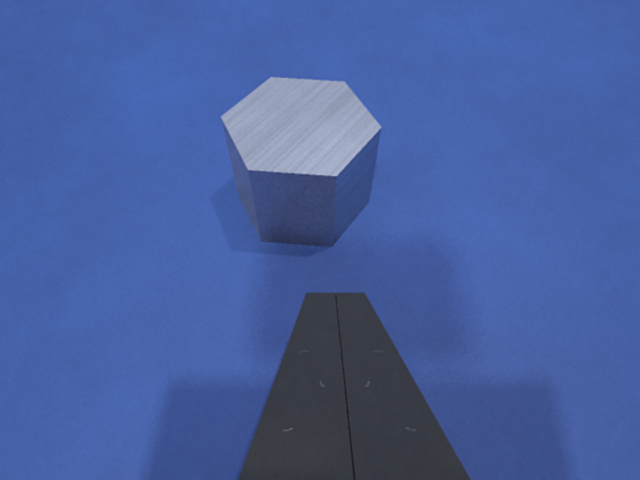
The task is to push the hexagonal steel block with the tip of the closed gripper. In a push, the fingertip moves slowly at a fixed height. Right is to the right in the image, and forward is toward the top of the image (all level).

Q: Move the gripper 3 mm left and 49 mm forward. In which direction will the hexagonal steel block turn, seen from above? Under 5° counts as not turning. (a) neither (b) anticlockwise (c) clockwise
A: b
